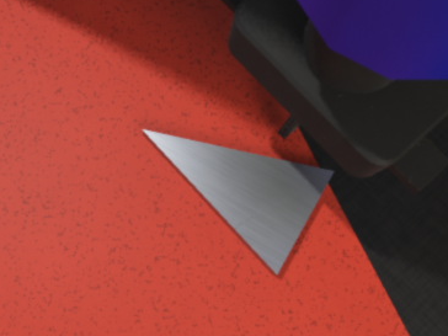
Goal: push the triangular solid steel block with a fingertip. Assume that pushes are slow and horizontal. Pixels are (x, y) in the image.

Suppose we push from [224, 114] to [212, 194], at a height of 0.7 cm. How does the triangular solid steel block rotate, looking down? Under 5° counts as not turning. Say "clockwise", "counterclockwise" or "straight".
counterclockwise
